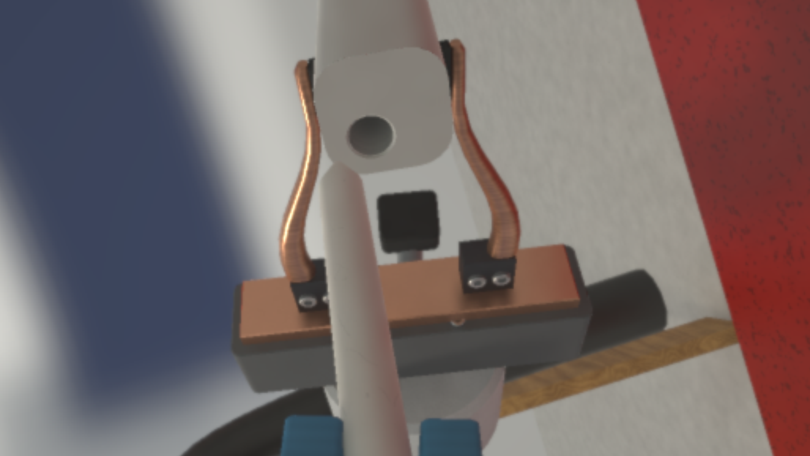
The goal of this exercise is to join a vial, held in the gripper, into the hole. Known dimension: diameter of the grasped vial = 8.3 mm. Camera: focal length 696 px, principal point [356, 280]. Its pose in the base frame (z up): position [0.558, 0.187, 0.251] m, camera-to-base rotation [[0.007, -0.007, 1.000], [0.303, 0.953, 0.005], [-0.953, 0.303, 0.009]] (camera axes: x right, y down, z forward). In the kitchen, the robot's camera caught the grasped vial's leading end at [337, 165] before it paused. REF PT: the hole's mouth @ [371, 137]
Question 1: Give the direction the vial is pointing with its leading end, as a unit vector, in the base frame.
[0.75, -0.66, -0.10]

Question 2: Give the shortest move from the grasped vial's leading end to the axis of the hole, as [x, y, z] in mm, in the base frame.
[3.6, 5.7, -5.7]

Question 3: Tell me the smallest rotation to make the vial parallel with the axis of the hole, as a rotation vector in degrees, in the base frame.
[3, 3, 1]

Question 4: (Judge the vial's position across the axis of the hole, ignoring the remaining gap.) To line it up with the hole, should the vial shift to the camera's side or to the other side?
the other side

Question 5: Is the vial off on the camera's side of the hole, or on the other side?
the camera's side

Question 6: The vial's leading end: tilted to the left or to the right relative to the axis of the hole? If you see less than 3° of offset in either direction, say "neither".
left

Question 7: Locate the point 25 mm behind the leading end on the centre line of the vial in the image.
[349, 247]

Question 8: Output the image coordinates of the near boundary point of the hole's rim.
[370, 116]

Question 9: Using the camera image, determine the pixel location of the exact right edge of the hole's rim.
[393, 136]

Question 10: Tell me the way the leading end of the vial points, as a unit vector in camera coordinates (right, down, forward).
[-0.09, -0.66, 0.74]

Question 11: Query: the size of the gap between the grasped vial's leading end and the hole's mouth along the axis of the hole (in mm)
19.2

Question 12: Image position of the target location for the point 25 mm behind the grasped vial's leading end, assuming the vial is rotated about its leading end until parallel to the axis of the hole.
[338, 248]

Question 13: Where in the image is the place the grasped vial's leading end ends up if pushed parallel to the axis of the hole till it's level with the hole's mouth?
[337, 116]
